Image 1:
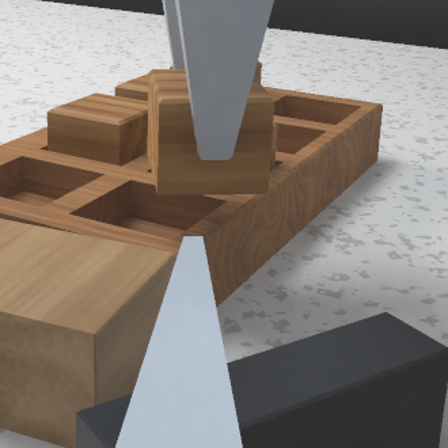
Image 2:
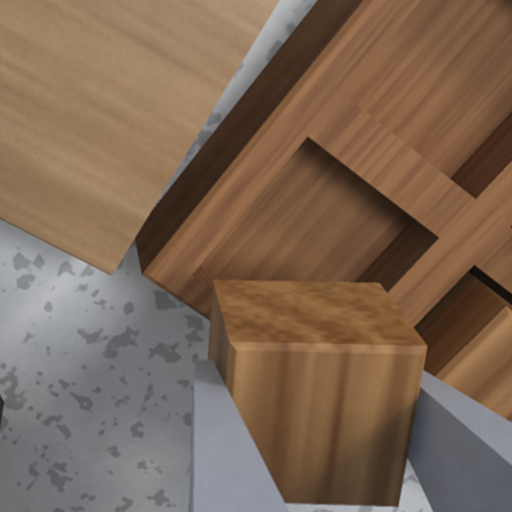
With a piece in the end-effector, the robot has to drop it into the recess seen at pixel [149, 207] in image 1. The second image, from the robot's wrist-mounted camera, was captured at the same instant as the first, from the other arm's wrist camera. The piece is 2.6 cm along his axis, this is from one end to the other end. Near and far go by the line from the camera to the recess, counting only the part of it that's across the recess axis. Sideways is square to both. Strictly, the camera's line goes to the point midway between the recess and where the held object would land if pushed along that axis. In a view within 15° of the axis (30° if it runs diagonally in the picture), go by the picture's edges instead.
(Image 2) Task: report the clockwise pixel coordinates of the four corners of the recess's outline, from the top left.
(307, 136), (439, 237), (320, 363), (192, 274)
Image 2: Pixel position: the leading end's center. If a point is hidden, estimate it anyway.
(286, 352)
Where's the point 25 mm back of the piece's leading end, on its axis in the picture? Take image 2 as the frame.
(317, 427)
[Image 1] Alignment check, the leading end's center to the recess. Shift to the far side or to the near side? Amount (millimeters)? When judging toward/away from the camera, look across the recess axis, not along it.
far side, 4.7 mm
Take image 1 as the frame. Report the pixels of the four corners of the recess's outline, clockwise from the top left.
(68, 213), (130, 179), (227, 201), (172, 240)
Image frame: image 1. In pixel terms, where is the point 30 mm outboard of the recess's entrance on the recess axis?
(151, 103)
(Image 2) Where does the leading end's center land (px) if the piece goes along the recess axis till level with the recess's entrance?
(272, 324)
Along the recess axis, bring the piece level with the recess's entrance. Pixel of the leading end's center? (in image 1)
(203, 215)
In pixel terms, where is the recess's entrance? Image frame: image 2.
(314, 256)
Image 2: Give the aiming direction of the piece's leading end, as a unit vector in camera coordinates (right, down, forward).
[0.05, -0.38, 0.93]
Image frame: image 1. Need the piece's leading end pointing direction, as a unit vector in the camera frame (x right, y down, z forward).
[-0.01, 0.94, 0.35]
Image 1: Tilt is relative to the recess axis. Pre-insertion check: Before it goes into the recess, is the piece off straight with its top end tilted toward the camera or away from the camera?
Its top end is tilted 2.8° toward the camera.
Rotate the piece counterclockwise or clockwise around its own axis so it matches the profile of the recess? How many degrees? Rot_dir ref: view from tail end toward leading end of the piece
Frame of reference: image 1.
clockwise, 35.7 deg
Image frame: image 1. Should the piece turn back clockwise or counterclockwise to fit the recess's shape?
clockwise
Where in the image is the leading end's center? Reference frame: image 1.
(204, 175)
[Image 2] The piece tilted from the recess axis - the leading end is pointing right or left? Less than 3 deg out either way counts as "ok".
ok
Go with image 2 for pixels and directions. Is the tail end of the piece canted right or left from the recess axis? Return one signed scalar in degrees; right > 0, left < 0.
-2.2
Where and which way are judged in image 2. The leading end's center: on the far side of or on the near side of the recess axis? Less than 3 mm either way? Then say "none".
far side
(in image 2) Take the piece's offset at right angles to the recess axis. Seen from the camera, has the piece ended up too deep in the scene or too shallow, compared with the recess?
Too deep
